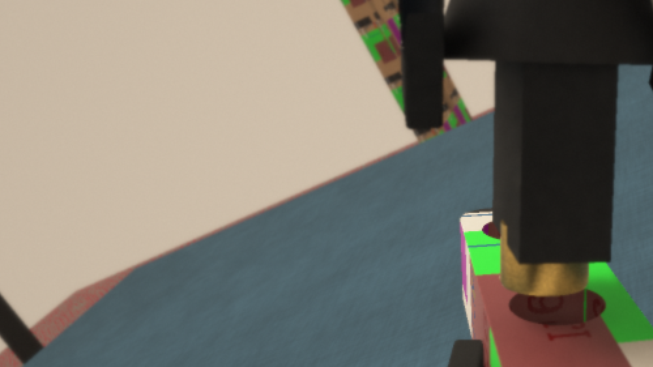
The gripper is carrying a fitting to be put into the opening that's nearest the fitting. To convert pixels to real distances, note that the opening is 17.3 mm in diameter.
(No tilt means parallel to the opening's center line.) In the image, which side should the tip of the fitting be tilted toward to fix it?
Right
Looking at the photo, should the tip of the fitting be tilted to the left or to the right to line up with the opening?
To the right.
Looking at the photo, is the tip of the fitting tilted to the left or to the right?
To the left.
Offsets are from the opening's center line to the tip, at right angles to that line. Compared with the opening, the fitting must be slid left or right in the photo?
Right
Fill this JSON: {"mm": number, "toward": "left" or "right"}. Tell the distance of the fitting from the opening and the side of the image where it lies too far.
{"mm": 2, "toward": "left"}
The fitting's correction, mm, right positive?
2 mm
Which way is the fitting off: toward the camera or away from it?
Toward the camera, 4 mm.
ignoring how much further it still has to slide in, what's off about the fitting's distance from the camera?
it's too close
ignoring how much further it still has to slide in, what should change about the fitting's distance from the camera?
make it farther
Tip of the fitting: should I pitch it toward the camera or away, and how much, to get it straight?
Away, 7°
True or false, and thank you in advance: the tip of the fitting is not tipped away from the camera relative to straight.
True
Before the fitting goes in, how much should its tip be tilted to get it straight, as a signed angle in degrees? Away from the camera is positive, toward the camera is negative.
+7°
